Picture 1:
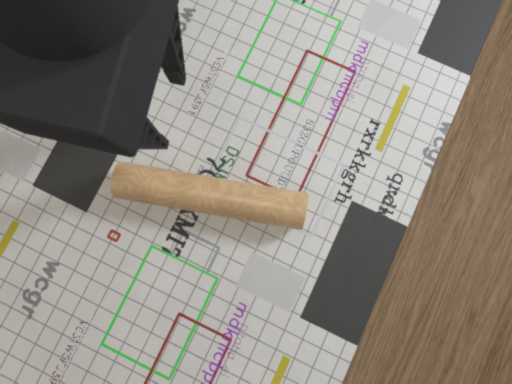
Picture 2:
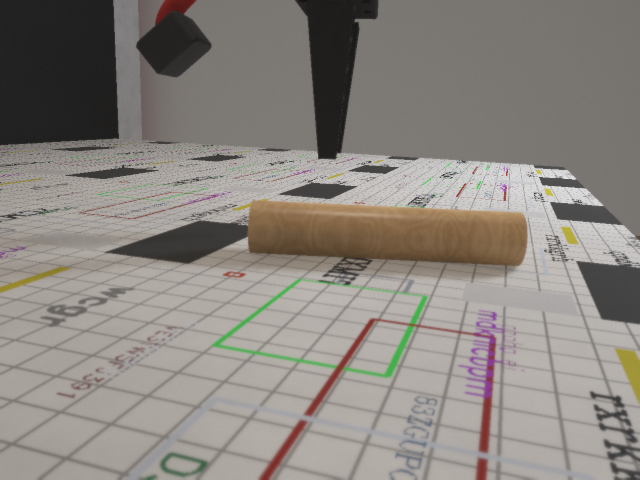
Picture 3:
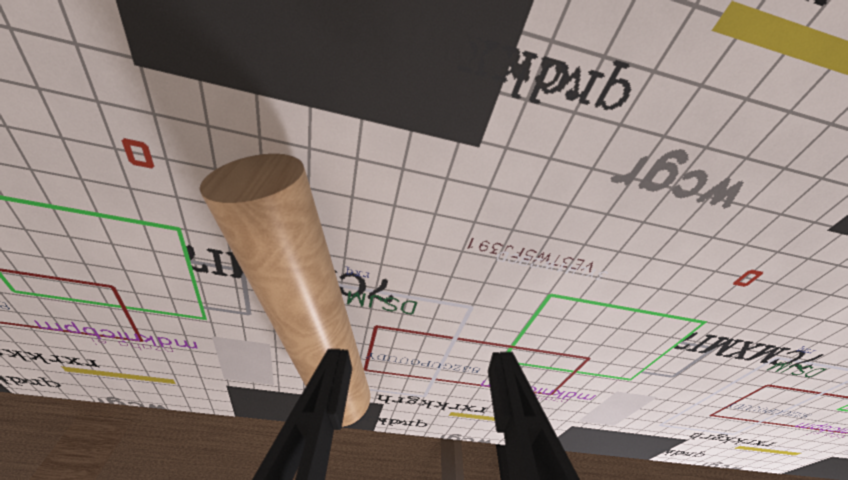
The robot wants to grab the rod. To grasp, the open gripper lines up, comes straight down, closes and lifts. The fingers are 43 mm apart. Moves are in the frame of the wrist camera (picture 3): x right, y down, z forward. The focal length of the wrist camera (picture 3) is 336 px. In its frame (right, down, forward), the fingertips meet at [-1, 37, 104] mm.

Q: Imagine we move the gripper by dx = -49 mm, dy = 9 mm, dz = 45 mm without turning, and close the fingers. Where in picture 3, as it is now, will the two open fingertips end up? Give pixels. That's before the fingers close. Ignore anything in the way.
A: [263, 341] and [360, 343]

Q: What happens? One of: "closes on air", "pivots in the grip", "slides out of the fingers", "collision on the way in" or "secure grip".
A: slides out of the fingers

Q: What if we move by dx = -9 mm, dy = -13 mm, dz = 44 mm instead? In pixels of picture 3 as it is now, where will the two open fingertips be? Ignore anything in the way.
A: [351, 294] and [448, 296]

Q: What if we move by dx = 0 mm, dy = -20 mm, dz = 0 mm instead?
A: [351, 293] and [490, 295]

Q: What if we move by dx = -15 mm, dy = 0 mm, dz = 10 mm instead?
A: [314, 347] and [440, 349]

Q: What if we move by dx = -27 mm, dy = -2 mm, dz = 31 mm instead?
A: [300, 325] and [406, 327]

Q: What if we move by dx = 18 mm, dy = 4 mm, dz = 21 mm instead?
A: [410, 347] and [525, 349]

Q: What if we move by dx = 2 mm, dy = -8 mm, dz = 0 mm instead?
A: [358, 332] and [497, 335]

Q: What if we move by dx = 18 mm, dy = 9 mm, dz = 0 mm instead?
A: [407, 387] and [545, 389]
